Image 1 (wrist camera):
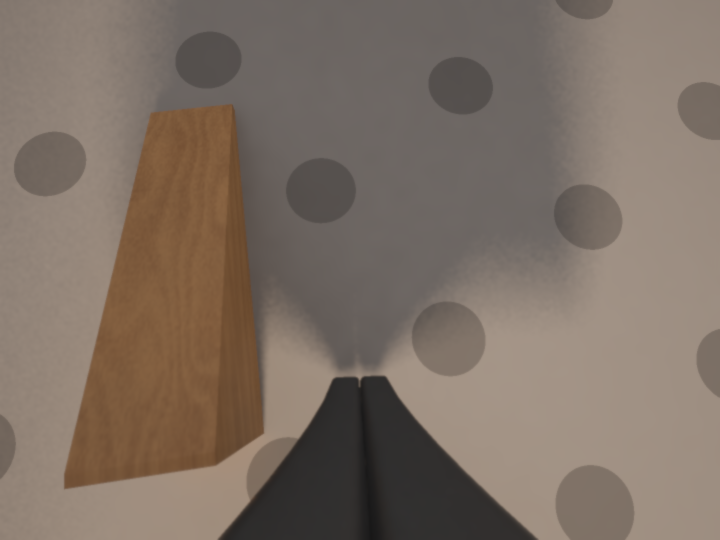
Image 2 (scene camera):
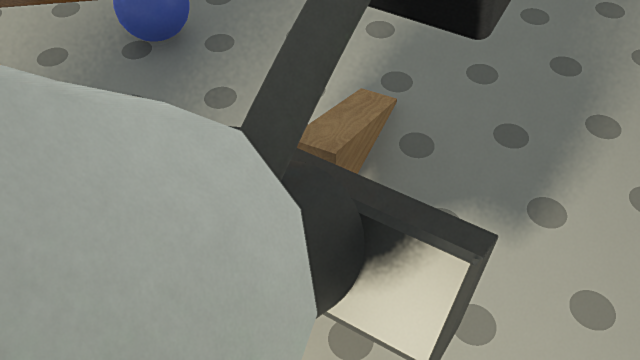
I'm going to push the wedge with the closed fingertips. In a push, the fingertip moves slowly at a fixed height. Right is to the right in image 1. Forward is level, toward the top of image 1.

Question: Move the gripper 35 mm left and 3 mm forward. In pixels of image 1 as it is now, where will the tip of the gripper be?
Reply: (197, 390)

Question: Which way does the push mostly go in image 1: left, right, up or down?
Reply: left

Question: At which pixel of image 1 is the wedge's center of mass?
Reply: (190, 303)

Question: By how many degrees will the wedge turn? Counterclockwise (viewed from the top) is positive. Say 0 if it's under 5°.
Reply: -29

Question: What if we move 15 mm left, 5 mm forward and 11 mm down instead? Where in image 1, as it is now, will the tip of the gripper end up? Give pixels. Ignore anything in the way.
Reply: (298, 381)

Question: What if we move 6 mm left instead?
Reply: (330, 402)
